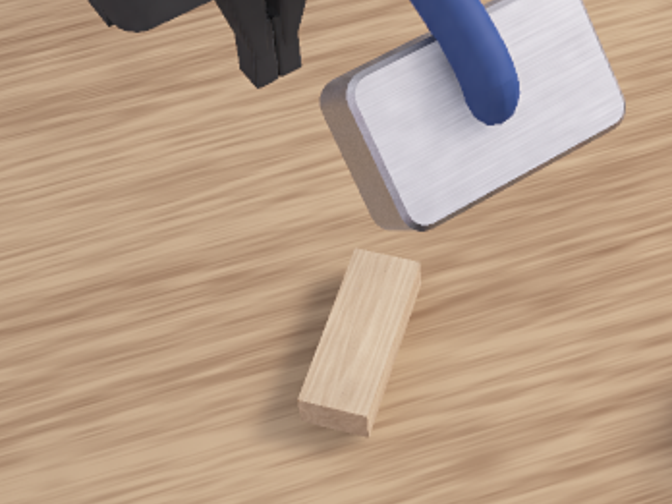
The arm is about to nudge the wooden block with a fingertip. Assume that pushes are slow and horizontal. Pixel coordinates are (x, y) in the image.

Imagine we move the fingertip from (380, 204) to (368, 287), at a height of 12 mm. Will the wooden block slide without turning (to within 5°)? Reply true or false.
true
